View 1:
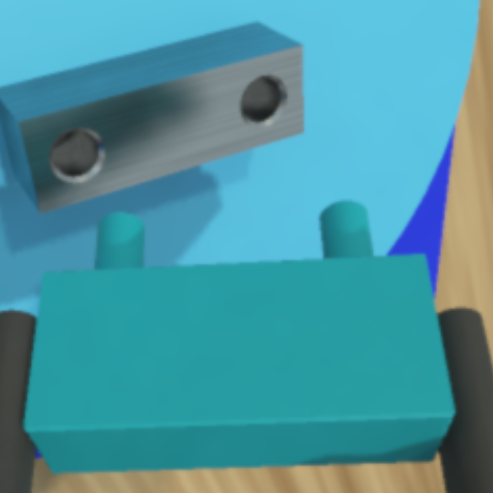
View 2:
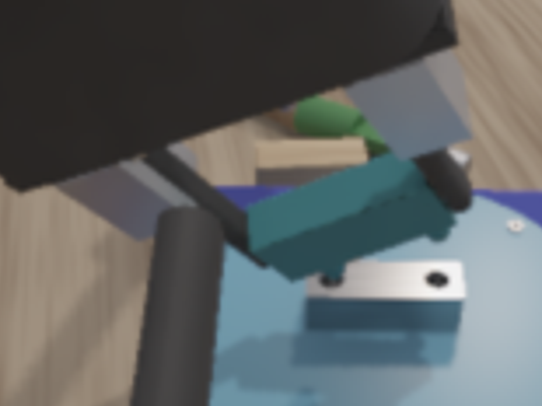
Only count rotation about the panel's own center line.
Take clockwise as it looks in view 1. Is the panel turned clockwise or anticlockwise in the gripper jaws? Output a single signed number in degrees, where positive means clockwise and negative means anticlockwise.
-4
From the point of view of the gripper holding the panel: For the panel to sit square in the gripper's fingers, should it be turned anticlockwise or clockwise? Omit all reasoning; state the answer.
clockwise
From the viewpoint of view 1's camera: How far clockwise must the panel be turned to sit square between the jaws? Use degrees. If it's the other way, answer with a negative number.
4
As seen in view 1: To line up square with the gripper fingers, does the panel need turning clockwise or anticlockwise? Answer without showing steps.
clockwise
